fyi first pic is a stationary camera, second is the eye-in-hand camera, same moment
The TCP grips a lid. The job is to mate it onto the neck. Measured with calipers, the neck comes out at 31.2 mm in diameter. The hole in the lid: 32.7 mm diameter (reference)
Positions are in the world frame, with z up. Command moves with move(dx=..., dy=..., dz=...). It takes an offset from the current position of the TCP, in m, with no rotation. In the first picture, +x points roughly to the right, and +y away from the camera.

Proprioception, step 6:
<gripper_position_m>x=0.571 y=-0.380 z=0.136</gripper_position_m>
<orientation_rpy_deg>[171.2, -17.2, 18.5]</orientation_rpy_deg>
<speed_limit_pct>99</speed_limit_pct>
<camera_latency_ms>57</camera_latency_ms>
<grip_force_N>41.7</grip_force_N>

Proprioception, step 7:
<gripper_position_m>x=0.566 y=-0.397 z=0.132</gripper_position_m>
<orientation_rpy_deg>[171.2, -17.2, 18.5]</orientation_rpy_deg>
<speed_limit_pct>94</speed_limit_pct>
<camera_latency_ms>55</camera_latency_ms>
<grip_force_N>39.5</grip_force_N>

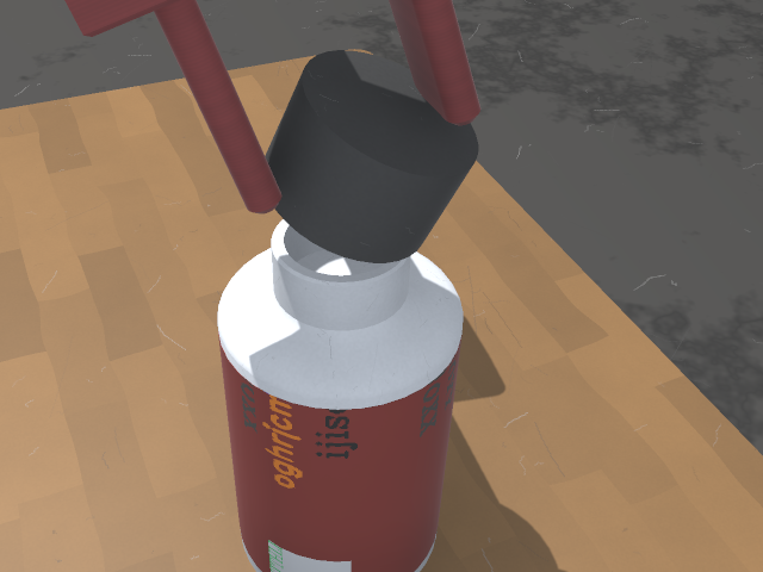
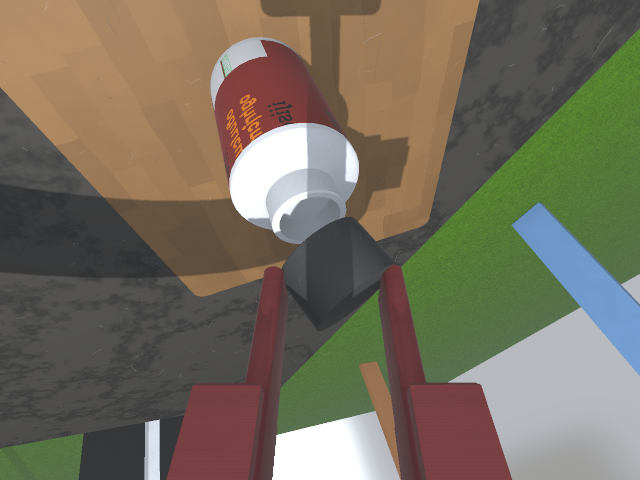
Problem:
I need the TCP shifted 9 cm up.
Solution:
move(dx=0.000, dy=0.000, dz=0.090)
